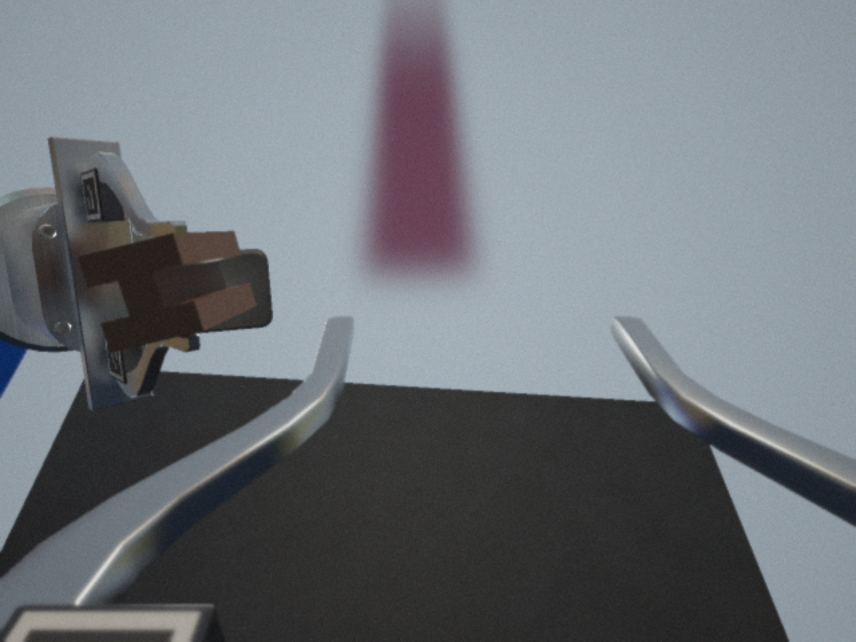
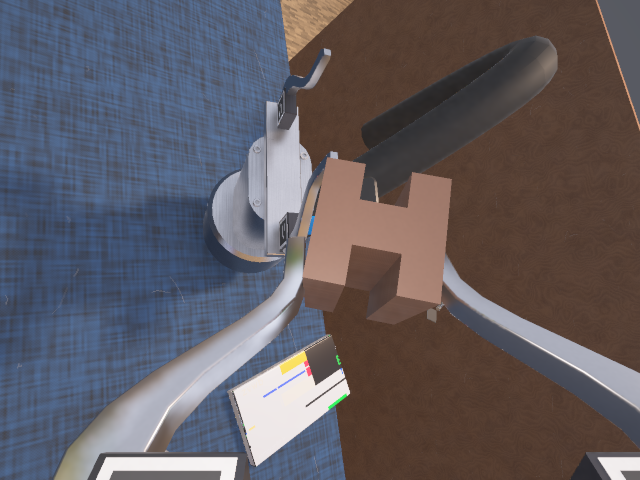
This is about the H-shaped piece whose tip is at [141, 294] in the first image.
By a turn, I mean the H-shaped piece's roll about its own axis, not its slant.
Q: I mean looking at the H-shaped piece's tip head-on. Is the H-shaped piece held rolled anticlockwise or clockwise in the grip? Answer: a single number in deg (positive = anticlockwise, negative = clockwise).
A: 11

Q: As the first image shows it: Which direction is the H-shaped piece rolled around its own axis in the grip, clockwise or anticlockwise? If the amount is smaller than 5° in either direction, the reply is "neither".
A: anticlockwise
